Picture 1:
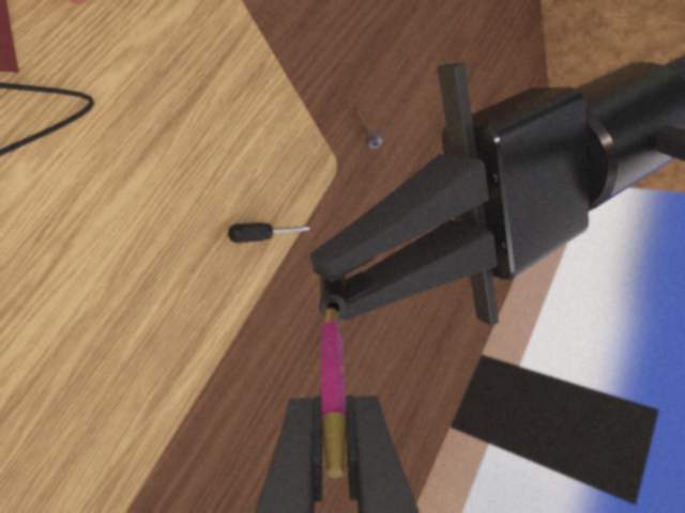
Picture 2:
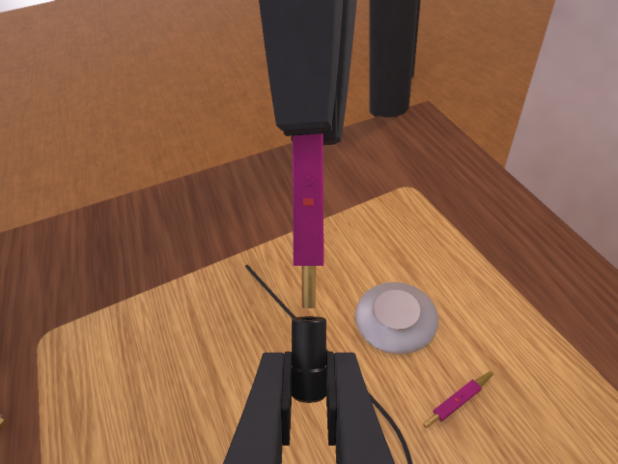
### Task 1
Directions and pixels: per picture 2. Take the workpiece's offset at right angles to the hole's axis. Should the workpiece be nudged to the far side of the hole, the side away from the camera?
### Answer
No

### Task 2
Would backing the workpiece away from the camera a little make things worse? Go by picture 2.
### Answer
Yes

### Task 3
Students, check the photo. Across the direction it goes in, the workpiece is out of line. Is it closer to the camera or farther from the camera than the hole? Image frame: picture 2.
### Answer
Farther
